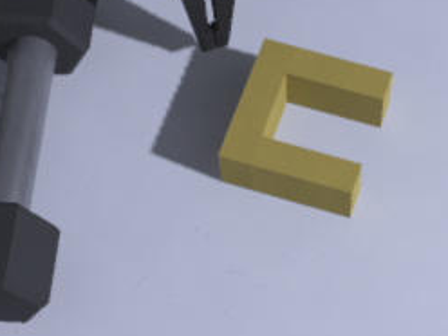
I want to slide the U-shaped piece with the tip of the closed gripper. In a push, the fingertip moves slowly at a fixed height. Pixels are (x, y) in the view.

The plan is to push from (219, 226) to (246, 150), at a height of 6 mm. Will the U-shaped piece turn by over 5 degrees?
Yes.

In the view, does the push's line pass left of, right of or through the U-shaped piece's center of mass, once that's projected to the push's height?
Left of it

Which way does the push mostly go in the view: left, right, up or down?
up
